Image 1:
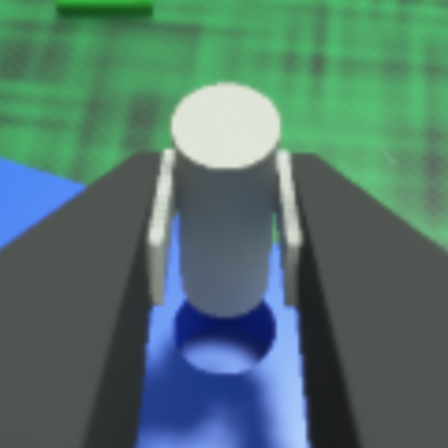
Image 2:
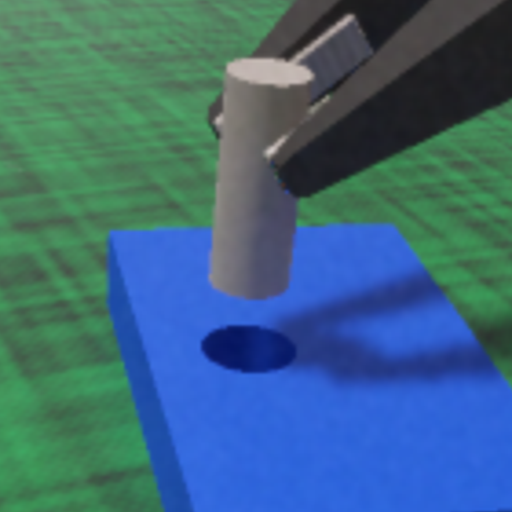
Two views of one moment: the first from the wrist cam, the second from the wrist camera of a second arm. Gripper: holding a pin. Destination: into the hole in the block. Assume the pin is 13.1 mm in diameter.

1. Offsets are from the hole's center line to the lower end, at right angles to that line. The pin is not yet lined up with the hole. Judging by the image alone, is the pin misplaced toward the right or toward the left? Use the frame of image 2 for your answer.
Toward the left

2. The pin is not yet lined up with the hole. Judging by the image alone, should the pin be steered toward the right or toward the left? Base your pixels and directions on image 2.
Toward the right

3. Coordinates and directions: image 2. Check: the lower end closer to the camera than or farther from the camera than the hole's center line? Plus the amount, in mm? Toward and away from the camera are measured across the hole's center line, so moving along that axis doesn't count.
Closer, 1 mm
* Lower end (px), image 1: (224, 278)
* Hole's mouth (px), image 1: (224, 327)
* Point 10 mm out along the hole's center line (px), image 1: (225, 295)
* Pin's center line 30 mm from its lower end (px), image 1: (225, 154)
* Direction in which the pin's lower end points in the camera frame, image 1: [0.00, 0.66, 0.75]
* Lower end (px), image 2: (249, 280)
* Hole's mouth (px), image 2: (248, 348)
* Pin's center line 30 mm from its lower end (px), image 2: (266, 107)
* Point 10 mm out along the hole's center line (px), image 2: (253, 295)
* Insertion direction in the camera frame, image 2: [-0.07, 0.81, 0.58]
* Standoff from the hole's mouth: 13 mm
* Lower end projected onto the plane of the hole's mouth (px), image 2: (243, 350)
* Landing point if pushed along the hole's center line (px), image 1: (224, 321)
